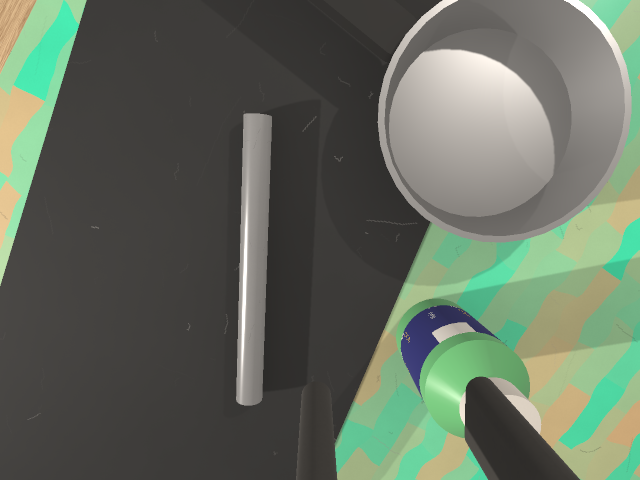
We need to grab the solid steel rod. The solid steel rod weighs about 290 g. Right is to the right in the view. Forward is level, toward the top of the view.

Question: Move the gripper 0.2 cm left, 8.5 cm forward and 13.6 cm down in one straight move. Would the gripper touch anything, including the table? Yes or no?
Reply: Yes

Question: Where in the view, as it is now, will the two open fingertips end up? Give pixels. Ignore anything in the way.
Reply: (319, 148) and (383, 146)

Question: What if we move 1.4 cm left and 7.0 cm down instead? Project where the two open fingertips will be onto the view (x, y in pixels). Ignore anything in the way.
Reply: (294, 329) and (377, 326)

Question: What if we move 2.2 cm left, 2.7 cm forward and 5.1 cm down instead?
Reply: (269, 280) and (363, 277)

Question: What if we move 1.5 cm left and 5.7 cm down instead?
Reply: (291, 339) and (380, 337)

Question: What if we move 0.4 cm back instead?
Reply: (331, 431) and (463, 426)

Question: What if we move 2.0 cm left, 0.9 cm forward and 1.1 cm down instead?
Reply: (264, 367) and (387, 363)

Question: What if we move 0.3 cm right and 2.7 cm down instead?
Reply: (336, 372) and (443, 368)

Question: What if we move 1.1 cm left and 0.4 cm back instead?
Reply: (292, 428) and (425, 424)
